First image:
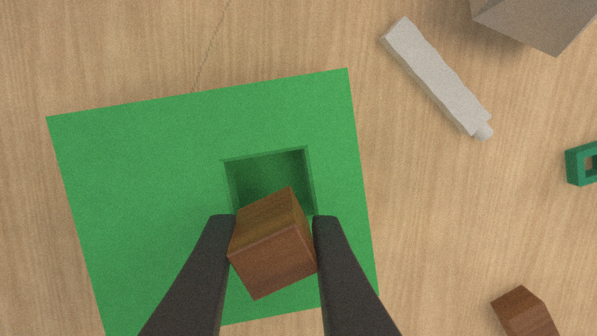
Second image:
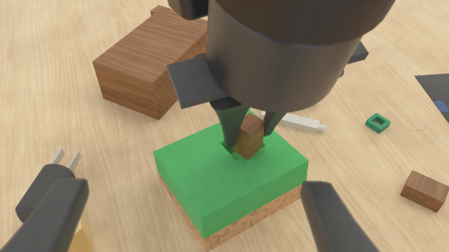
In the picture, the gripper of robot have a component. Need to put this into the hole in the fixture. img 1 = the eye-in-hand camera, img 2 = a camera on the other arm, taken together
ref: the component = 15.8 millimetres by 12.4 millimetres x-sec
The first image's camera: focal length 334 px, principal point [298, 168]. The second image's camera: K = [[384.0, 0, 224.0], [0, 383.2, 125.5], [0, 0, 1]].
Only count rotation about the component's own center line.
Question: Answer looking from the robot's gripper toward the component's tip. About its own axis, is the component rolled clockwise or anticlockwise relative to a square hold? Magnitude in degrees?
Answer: 27.6 degrees anticlockwise
